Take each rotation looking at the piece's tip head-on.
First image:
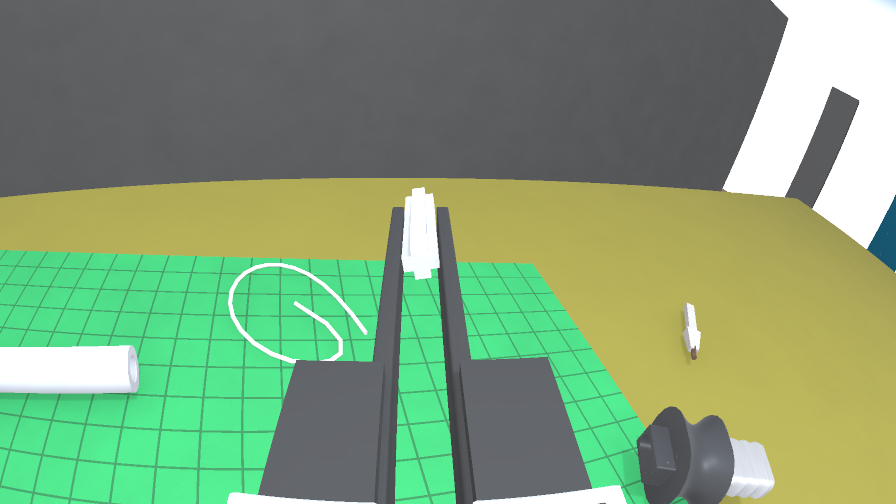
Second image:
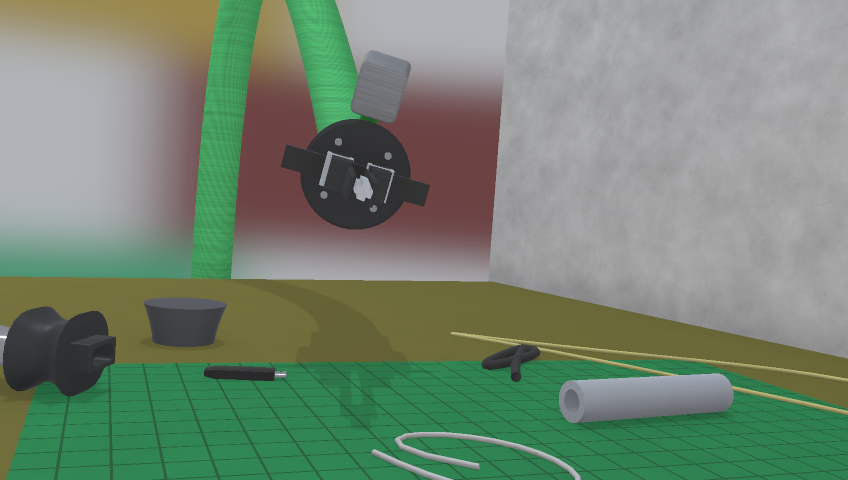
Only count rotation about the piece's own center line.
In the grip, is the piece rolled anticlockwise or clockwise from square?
clockwise

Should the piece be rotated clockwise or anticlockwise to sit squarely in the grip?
anticlockwise
